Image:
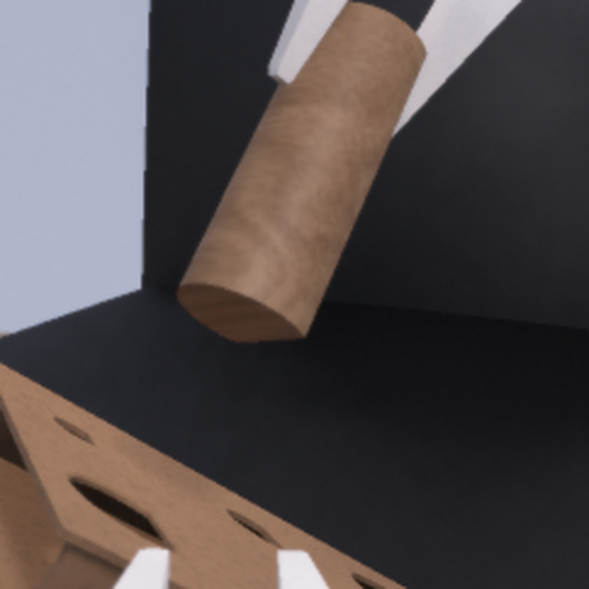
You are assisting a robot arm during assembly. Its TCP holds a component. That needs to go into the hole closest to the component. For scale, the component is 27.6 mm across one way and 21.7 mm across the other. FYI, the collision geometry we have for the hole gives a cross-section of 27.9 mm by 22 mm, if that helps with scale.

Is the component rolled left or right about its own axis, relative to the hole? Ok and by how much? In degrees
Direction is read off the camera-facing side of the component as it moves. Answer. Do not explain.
Right, 6.1°
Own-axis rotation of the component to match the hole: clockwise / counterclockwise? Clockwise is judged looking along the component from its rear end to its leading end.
Clockwise
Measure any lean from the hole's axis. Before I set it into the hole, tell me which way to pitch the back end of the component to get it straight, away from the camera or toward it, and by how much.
Toward the camera by 17.9°
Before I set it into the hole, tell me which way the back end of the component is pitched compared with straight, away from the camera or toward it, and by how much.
Away from the camera by 17.9°
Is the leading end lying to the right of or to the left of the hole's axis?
Left
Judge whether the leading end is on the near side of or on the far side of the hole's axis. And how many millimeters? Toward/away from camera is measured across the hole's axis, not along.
Hard to tell from this view: somewhere between 4.0 mm to the near side and 7.0 mm to the far side. I'd look again from closer, or from another side.
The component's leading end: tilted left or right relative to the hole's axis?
Right
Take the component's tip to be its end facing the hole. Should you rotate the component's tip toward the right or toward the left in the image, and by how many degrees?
Toward the left, 7.3°
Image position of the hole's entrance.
[132, 513]
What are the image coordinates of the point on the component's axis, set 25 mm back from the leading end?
[289, 215]
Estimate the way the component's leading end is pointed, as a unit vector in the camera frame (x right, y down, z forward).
[-0.40, 0.90, -0.19]
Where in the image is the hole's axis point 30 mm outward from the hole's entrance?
[214, 382]
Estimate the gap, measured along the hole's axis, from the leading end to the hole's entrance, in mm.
42.8 mm
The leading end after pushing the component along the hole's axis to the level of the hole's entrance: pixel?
[126, 503]
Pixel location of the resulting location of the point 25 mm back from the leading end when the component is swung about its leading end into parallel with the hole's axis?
[308, 213]
